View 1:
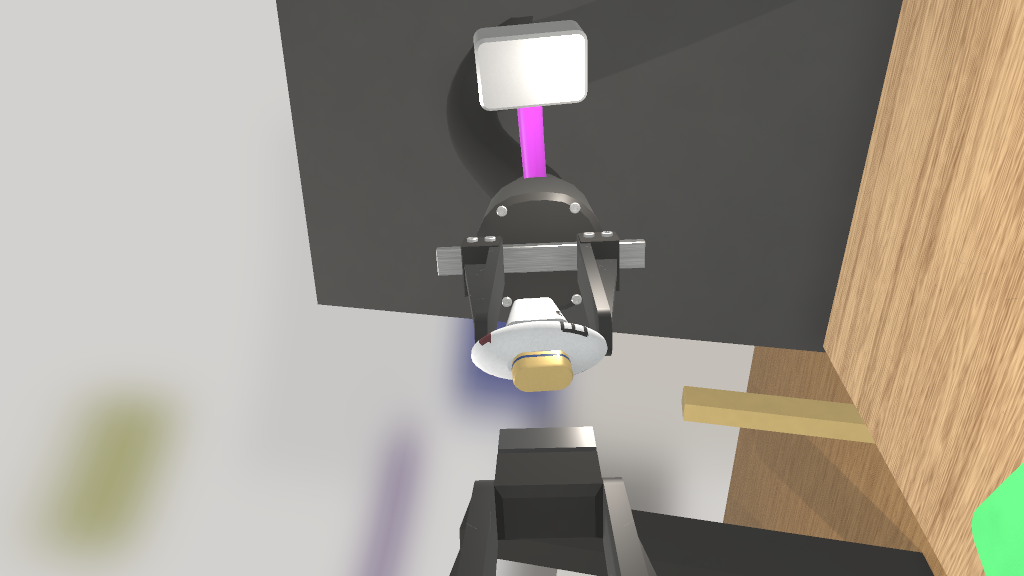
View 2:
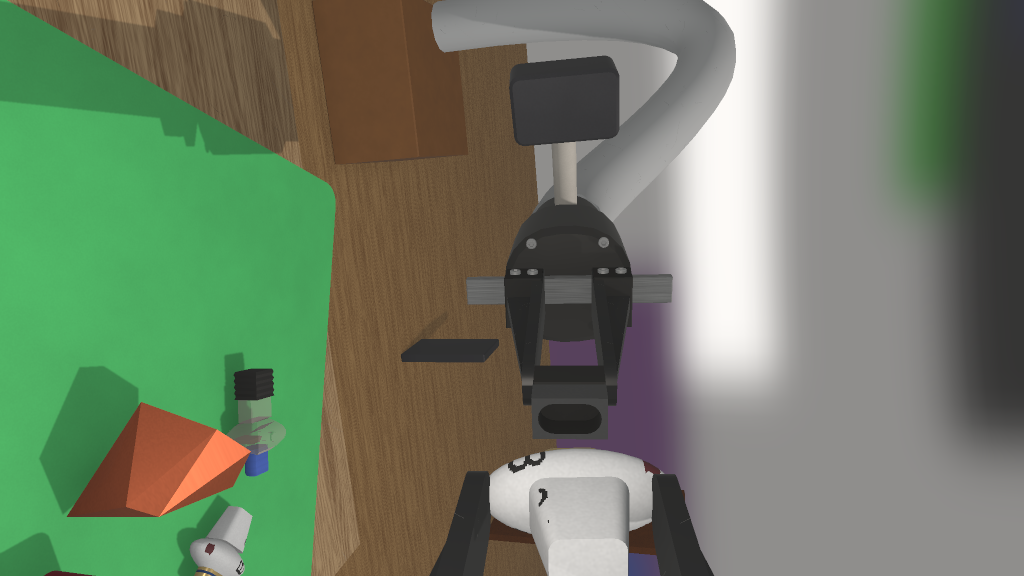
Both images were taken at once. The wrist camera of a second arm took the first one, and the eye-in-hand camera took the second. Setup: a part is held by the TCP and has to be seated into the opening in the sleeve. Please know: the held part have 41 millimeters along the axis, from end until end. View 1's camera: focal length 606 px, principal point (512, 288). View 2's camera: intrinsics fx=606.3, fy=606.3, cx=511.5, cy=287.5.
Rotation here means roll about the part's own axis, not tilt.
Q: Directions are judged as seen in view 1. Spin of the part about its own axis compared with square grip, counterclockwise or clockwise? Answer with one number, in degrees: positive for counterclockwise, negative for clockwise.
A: 0

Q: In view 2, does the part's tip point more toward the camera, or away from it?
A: away

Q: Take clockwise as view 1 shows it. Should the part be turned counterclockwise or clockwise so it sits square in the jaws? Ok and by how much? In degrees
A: 0°

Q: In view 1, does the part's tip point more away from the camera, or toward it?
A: toward
